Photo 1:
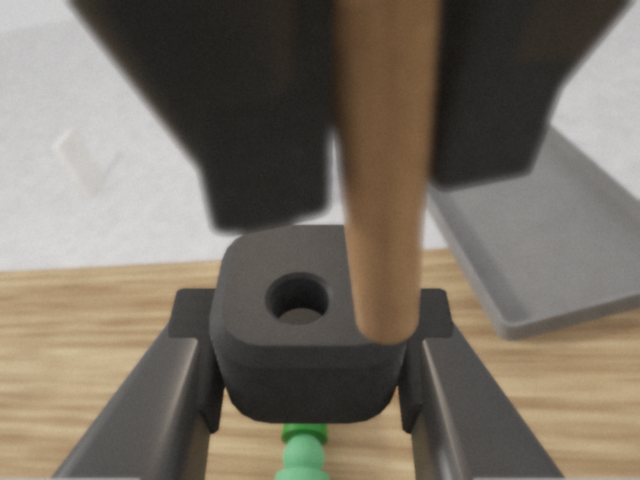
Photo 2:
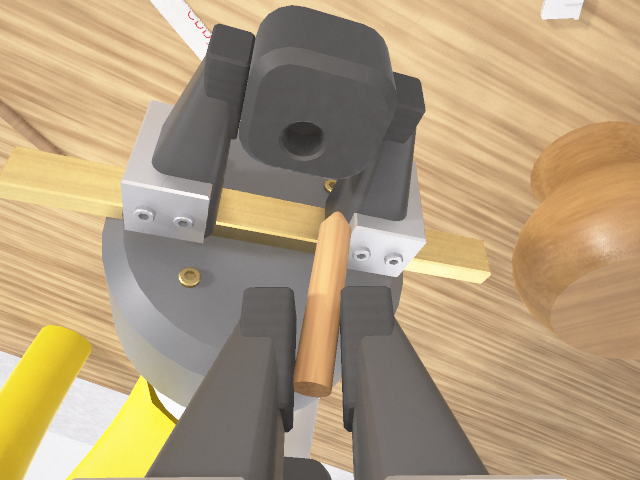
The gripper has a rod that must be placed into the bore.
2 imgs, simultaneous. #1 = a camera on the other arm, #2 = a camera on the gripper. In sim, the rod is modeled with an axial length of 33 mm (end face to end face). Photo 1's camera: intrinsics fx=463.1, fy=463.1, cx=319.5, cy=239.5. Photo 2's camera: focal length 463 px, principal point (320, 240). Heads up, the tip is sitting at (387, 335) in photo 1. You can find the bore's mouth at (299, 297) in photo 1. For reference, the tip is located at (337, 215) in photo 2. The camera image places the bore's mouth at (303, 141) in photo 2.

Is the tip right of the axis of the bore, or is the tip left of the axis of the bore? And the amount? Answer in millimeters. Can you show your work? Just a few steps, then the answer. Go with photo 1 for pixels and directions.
Tip at (387, 335), bore at (299, 297)
Gap along the axis ≈ 6.2 mm
Pushed straight in, it lands at (381, 368)
Its miss has a component of 85.0 px right
Scale that way ≈ 8.67 px/mm
Offset = 85.0 / 8.67 = 9.8 mm
So: 9.8 mm right
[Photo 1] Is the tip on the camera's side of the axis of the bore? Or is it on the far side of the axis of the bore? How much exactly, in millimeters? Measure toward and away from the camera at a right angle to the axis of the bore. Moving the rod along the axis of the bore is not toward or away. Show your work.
Photo 1: tip at (387, 335), bore at (299, 297)
Photo 2: tip at (337, 215), bore at (303, 141)
Let g be the gap along the axis, d the offset away from photo 1's camera, and s the offset to the right in photo 1
s ≈ 9.8 mm
In photo 1 it looks -4.1 mm out along the axis: 0.63 g + 0.77 d - 0.11 s = -4.1
In photo 2 it looks 12.9 mm out along the axis: 0.61 g - 0.76 d + 0.23 s = 12.9
Solving: g = 6.2 mm, d = -9.0 mm
So: 9.0 mm to the camera's side
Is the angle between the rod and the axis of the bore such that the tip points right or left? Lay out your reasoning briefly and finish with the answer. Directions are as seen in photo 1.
Tip at (387, 335)
30 mm back along its center line: (378, 35)
If it were straight, that would be at (444, 13)
The difference has a component of 68.6 px left
At about 19.36 px/mm, that's 68.6 / 19.36 = 3.5 mm
Its rear end leans asin(3.5 / 30) = 7° that way, so its tip points right
So: Right
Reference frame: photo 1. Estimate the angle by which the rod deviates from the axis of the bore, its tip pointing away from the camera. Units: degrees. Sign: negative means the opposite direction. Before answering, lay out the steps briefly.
If it were straight, the rod would be seen about 35° from end-on
It's seen about 30° from end-on
Its rear end leans 35 - 30 = 5° towards the camera, so its tip points away from the camera
So: 5
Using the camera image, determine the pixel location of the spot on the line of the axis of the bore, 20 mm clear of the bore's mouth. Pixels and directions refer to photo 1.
(292, 161)
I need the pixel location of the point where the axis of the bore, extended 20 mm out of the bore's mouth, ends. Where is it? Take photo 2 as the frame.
(300, 228)
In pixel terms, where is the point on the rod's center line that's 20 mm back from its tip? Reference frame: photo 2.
(323, 310)
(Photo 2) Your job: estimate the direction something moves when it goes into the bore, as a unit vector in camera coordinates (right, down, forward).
[0.00, -0.76, 0.65]
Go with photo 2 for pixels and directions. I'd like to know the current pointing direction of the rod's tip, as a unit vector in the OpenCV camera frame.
[0.14, -0.78, 0.61]
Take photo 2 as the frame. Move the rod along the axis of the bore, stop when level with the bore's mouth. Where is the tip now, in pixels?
(336, 191)
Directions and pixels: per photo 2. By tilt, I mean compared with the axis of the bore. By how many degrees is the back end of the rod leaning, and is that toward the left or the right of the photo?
8°, toward the left.
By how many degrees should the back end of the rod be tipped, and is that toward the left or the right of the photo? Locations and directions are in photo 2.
8°, toward the right.
